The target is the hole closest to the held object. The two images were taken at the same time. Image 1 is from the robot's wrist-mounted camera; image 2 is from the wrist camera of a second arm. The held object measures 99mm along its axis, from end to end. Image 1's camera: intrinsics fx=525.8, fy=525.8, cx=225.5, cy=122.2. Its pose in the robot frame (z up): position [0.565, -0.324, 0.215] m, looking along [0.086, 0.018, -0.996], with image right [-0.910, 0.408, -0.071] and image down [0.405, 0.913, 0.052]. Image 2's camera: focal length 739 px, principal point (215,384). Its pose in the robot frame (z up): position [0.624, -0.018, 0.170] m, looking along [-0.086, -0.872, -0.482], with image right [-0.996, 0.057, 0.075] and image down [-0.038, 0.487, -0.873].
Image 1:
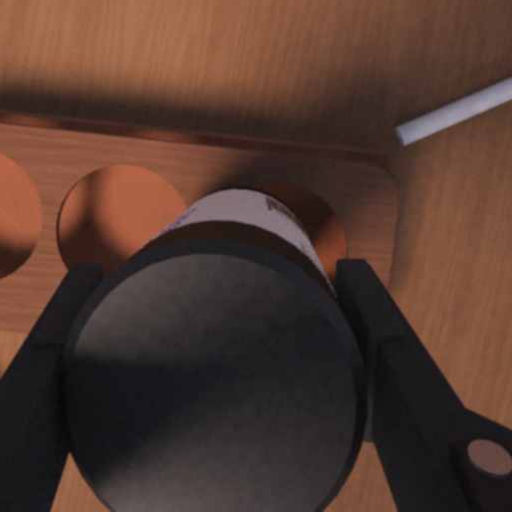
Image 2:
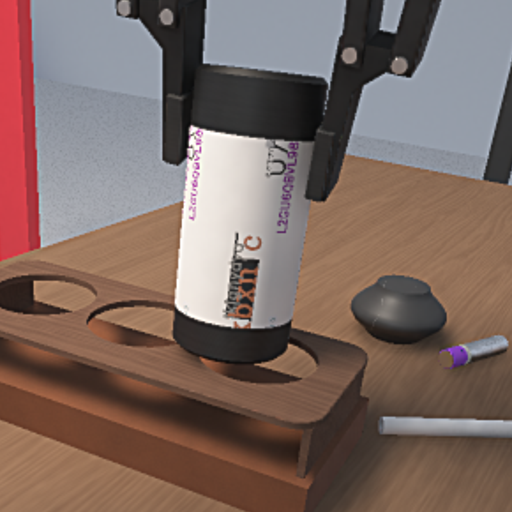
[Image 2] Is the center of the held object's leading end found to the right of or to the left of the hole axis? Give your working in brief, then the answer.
Leading end at (229,343), hole at (258,354)
Gap along the axis ≈ 2.1 mm
Pushed straight in, it lands at (229,348)
Its miss has a component of 29.8 px to the left
Scale that way ≈ 2.55 px/mm
Offset = 29.8 / 2.55 = 11.7 mm
Final answer: Left
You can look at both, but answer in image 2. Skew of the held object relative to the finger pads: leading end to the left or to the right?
Right
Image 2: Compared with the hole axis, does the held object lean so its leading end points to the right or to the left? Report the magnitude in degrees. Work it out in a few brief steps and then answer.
Leading end at (229,343)
50 mm back along its center line: (245,216)
If it were straight, that would be at (241,219)
The difference has a component of 3.4 px to the right
At about 2.75 px/mm, that's 3.4 / 2.75 = 1.2 mm
Its back end leans asin(1.2 / 50) = 1° that way, so its leading end points to the left
Final answer: Left, 1 deg
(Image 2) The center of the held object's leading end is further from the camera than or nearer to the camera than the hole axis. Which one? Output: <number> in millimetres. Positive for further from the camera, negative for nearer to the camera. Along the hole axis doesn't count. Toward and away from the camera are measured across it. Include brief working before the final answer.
Image 2: leading end at (229,343), hole at (258,354)
Image 1: leading end at (240,254), hole at (276,252)
Let g be the gap along the axis, d the offset away from image 2's camera, and s the offset to the right in image 2
s ≈ -11.7 mm
In image 2 it looks 3.1 mm out along the axis: 0.9 g + 0.44 d + 0.01 s = 3.1
In image 1 it looks 0.0 mm out along the axis: 0.29 g - 0.94 d - 0.19 s = 0.0
Solving: g = 2.1 mm, d = 3.0 mm
Final answer: 3.0
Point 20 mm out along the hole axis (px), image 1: (278,272)
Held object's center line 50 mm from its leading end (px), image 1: (230,298)
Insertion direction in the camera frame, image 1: [0.07, -0.05, 1.00]
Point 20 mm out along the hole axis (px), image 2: (263,307)
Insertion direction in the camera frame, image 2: [-0.07, 0.87, 0.48]
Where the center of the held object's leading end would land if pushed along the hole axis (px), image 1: (240,252)
